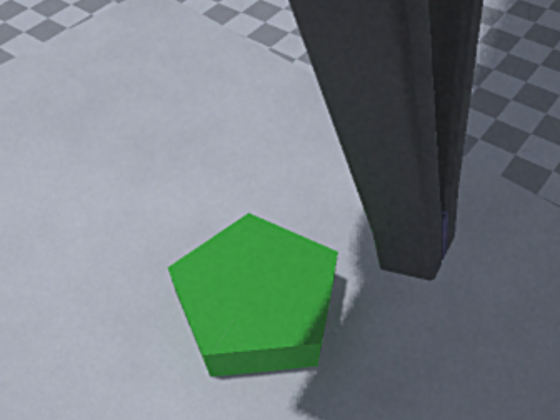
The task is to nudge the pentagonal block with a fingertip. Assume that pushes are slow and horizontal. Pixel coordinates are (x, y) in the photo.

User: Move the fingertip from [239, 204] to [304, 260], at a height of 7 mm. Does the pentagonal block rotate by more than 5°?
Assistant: Yes.
